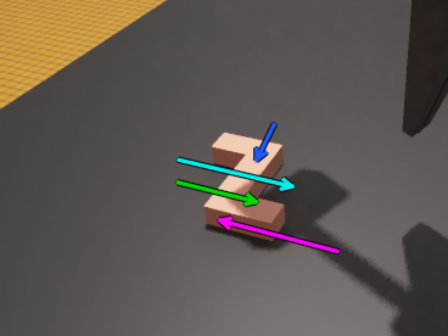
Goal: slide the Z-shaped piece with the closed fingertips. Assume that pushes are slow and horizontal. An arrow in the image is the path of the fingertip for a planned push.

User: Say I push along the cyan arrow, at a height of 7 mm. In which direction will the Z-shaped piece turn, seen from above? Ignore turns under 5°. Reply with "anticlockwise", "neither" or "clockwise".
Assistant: clockwise
